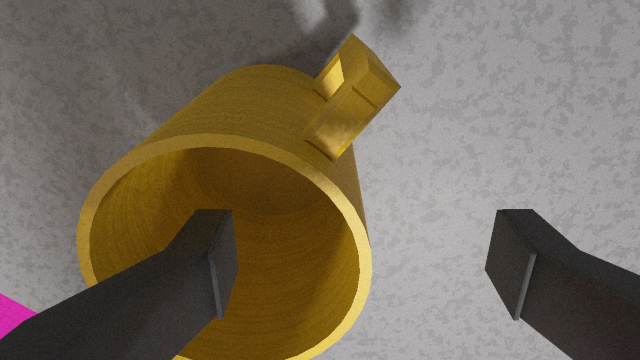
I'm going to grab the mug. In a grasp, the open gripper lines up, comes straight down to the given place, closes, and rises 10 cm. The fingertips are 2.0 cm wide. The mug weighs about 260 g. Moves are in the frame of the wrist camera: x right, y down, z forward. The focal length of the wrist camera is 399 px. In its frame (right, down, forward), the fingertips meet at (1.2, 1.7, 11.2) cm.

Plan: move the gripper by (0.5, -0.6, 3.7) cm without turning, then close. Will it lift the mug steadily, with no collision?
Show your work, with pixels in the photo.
Open fingertips: (269, 209) and (460, 209)
Their height above the table: 6.4 cm
Way in: clear.
The fingers overlap it by 3.8 cm from their tips.
Width at the pads: 0.4 cm
Once gripped, the pads press on it about 10° from head-on.
Weight: about 260 g
Center of mass: (265, 173), 3.6 cm horizontally from the middle of where it's gripped
The pads can hold that.
Answer: Yes.
